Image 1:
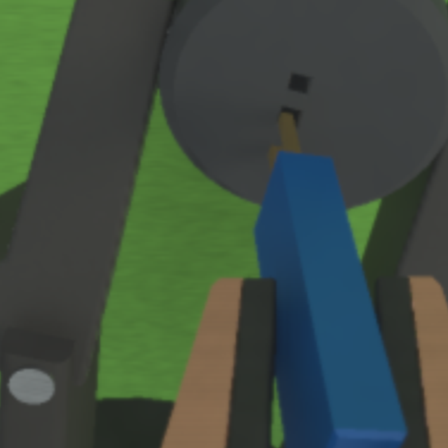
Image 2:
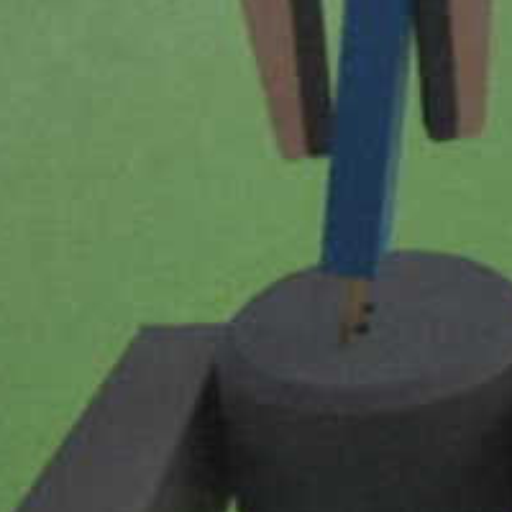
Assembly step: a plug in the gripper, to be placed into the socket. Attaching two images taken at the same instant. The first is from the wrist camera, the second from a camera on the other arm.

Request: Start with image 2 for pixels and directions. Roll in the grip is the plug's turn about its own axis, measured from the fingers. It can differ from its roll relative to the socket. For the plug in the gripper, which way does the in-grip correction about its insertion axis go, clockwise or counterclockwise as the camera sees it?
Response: counterclockwise
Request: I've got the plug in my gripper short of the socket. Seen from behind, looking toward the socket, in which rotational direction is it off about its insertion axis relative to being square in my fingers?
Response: Clockwise
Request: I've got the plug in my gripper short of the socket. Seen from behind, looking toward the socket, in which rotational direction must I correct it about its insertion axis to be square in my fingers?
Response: Counter-clockwise
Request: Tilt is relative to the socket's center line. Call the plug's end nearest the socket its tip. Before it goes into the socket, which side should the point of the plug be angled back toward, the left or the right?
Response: It should be angled back toward the right.
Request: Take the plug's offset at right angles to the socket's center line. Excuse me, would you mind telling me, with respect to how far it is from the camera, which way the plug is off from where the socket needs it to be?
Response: Too near the camera
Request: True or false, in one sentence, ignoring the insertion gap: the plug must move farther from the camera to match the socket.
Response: True, it must move farther from the camera.
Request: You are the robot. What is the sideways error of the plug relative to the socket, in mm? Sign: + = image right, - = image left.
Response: -1.1 mm
